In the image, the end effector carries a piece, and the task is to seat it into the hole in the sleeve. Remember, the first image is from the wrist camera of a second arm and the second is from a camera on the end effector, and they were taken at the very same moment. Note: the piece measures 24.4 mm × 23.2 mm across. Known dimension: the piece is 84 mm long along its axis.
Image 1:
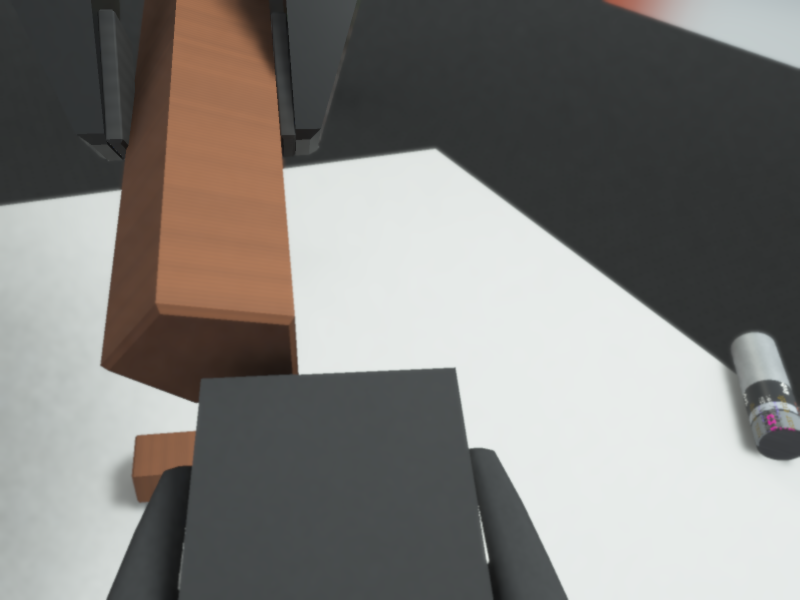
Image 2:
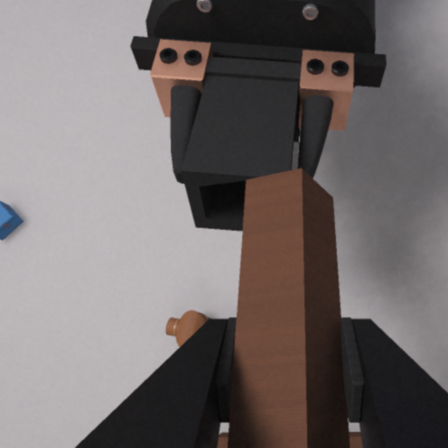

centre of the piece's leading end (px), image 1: (211, 361)
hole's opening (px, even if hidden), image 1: (333, 420)
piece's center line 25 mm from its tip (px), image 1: (212, 209)
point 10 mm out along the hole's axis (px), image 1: (331, 356)
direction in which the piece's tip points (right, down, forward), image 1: [0.16, 0.82, -0.54]
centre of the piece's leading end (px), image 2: (286, 195)
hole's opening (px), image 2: (238, 205)
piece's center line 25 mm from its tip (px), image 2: (285, 276)
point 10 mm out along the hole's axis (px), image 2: (233, 233)
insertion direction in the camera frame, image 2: [0.07, -0.82, 0.56]
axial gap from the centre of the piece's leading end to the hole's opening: 0.36 cm
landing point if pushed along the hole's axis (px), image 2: (287, 185)
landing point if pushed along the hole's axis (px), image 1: (209, 388)
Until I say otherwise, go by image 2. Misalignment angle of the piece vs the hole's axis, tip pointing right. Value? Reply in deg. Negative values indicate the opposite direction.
-4
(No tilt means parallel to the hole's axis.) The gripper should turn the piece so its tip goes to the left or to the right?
So the tip goes to the right.
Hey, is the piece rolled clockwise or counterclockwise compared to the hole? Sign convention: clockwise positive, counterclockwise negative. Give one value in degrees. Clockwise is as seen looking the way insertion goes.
-2
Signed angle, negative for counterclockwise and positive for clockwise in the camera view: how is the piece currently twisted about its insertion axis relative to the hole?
-2°
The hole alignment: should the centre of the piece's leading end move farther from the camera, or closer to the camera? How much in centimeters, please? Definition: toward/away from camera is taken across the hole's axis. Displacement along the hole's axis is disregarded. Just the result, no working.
1.31 cm farther
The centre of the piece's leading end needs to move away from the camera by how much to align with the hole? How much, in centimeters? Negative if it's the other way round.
+1.31
